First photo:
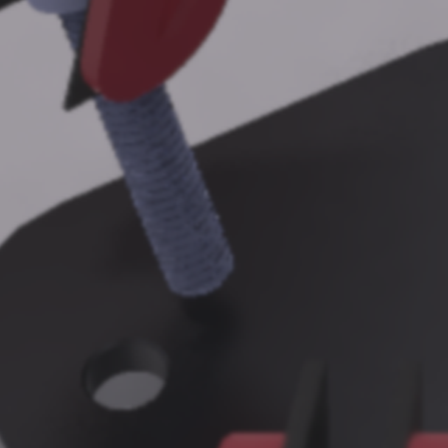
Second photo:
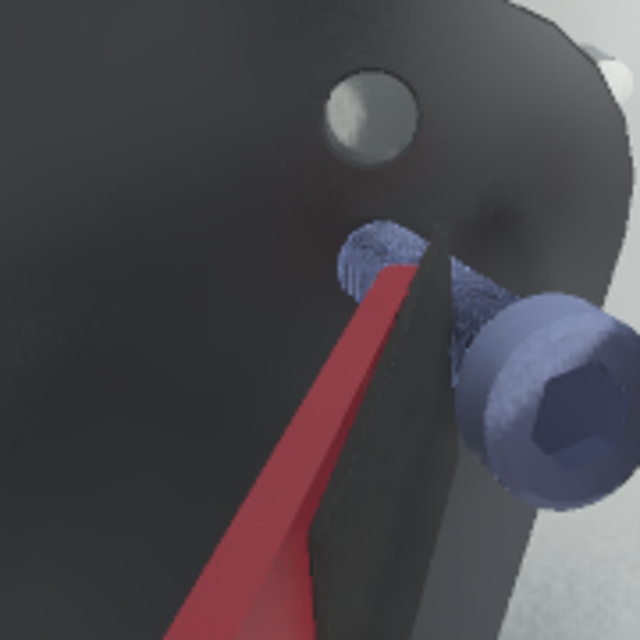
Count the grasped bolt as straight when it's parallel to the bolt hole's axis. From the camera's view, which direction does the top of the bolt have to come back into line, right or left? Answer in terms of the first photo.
Right
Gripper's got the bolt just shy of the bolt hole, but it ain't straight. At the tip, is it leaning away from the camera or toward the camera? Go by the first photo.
Toward
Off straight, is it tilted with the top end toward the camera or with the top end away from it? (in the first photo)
Top away
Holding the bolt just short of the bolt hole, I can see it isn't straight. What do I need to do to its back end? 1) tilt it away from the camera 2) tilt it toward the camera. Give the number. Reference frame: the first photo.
2
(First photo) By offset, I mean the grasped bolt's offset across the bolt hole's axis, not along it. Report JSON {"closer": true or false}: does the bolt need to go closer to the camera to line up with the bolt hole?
{"closer": true}
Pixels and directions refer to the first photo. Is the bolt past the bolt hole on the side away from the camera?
Yes
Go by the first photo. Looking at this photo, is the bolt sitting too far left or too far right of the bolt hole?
It's sitting too far right.
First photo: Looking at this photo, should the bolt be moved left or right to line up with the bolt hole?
It should be moved left.
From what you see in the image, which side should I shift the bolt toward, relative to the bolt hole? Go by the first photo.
The left
